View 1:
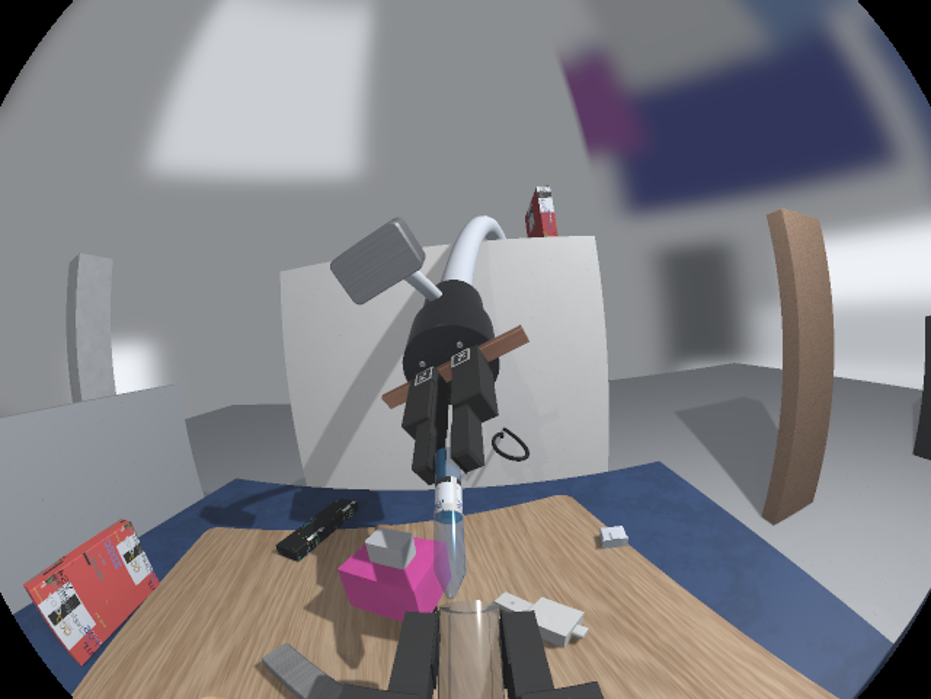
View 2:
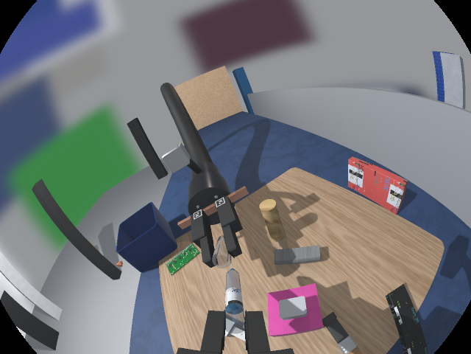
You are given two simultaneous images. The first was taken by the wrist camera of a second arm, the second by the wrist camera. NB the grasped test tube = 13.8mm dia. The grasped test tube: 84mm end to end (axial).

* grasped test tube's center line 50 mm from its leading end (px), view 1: (448, 504)
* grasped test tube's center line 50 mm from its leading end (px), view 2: (233, 298)
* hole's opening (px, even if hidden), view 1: (468, 607)
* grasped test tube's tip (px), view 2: (232, 269)
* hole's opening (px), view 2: (221, 260)
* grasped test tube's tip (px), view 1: (450, 597)
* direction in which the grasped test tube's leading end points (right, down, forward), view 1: [0.05, 0.49, -0.87]
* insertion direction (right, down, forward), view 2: [0.00, 0.00, 1.00]
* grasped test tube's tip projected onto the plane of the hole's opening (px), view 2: (232, 265)
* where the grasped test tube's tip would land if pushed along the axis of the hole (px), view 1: (450, 614)
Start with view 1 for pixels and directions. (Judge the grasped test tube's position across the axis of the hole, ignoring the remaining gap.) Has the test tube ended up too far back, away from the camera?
Yes
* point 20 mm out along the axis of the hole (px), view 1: (467, 562)
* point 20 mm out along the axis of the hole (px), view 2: (220, 269)
